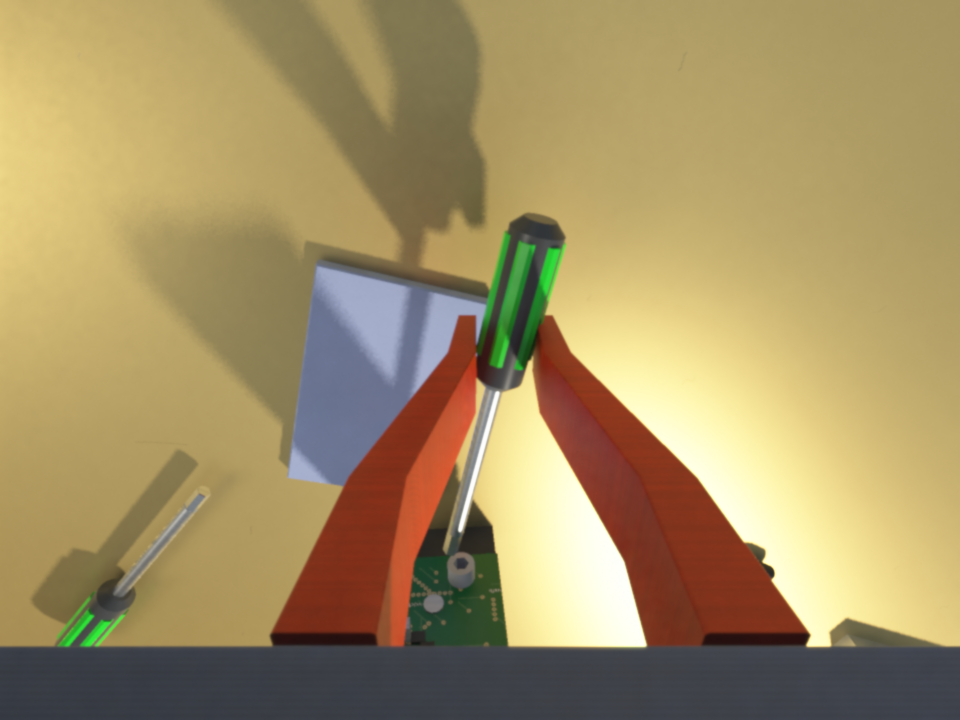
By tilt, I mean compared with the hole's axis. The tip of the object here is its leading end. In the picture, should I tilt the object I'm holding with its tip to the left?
No
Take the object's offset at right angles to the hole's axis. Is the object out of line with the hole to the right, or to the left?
left
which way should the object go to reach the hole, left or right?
right
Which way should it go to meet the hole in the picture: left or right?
Right
